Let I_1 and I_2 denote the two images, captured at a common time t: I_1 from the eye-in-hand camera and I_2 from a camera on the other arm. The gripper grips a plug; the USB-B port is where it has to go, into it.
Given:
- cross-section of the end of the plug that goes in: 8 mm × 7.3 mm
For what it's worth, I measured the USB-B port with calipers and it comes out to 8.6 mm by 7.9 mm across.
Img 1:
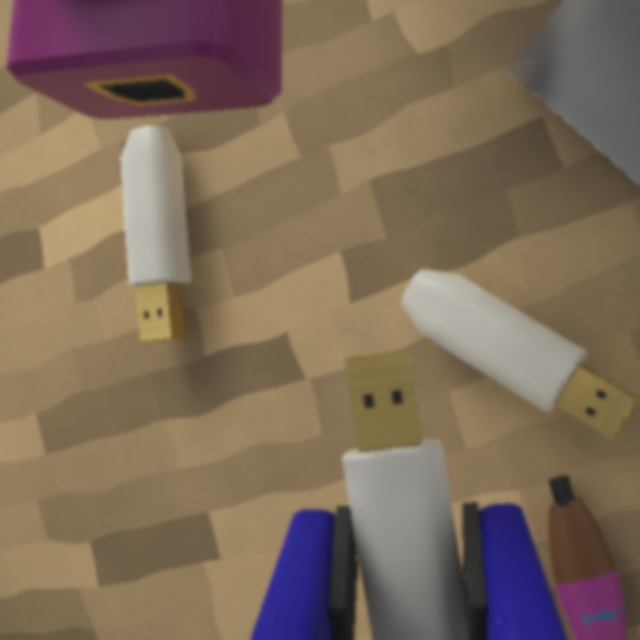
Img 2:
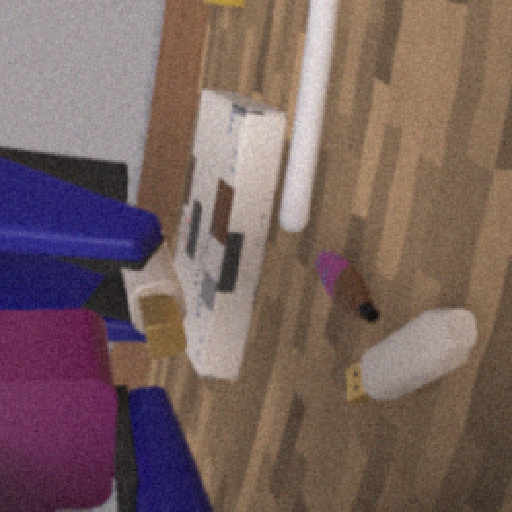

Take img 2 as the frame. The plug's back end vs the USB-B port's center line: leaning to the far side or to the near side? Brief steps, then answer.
Leading end at (167, 341)
30 mm back along its center line: (147, 268)
If it were straight, that would be at (147, 254)
The difference has a component of 12.6 px to the far side
At about 3.61 px/mm, that's 12.6 / 3.61 = 3.5 mm
Its back end leans asin(3.5 / 30) = 7° that way, so its leading end points to the near side
Answer: Far side
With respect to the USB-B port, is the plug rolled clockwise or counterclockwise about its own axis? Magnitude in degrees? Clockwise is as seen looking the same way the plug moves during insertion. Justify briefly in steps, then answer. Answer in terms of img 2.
Across its leading end, its midline runs from (148, 345) to (186, 337)
Matched to the USB-B port, that would run from (148, 342) to (186, 340)
So it's rolled about 10° clockwise
Answer: Clockwise, 10°
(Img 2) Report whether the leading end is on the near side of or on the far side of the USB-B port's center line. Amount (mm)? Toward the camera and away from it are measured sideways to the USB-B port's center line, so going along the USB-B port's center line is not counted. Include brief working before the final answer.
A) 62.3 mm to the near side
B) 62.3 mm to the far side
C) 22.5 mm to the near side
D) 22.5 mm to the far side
Img 2: leading end at (167, 341), USB-B port at (26, 375)
Img 1: leading end at (377, 354), USB-B port at (146, 91)
Let g be the gap along the axis, d the offset away from img 2's camera, and s the offset to the right in img 2
s ≈ 24.1 mm
In img 2 it looks 5.7 mm out along the axis: 0.68 g - 0.73 d + 0.1 s = 5.7
In img 1 it looks 32.1 mm out along the axis: 0.96 g - 0.09 d + 0.26 s = 32.1
Solving: g = 29.0 mm, d = 22.5 mm
Answer: D
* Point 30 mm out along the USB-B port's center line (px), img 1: (141, 362)
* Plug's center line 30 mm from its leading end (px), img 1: (413, 581)
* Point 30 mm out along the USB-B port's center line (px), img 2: (24, 263)
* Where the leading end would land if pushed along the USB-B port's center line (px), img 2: (193, 451)
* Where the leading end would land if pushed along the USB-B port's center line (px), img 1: (371, 131)
